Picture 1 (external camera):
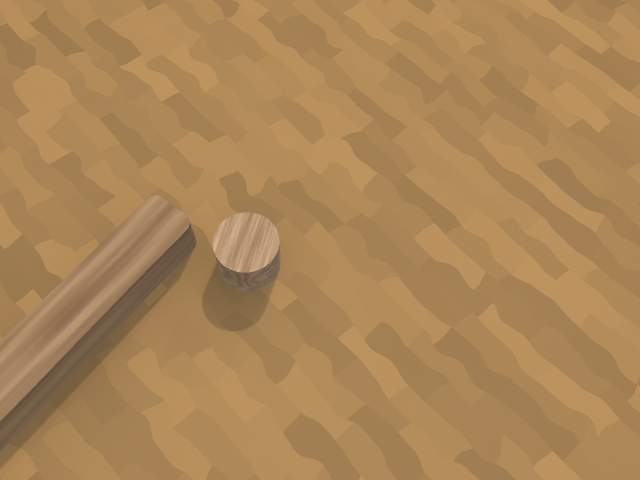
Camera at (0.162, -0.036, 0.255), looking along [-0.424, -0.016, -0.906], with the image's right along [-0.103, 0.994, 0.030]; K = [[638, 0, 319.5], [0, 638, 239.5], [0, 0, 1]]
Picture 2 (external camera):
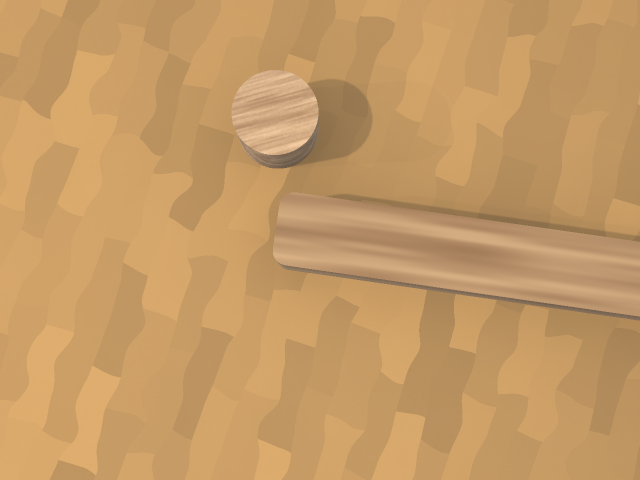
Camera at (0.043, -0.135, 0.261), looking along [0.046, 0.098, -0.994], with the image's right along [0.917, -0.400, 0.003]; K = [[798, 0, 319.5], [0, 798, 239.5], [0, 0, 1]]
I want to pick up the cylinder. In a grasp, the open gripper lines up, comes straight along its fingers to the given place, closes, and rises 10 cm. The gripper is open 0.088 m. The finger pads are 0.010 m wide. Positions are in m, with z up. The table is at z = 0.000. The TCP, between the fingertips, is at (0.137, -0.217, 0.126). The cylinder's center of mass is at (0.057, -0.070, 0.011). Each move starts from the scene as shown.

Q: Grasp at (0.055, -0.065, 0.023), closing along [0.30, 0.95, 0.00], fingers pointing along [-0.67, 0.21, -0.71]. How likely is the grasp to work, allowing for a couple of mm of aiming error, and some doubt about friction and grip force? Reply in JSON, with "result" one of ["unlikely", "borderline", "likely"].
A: {"result": "likely"}

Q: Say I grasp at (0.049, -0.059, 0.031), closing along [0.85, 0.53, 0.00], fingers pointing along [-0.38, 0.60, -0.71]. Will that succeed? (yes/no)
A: no

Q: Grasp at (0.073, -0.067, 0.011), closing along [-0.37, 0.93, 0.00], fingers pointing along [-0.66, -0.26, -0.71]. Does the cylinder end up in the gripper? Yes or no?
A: No

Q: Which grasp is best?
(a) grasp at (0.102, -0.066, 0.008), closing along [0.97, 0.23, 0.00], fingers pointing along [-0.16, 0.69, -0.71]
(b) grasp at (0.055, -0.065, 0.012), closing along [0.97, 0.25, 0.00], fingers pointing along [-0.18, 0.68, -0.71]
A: (b)
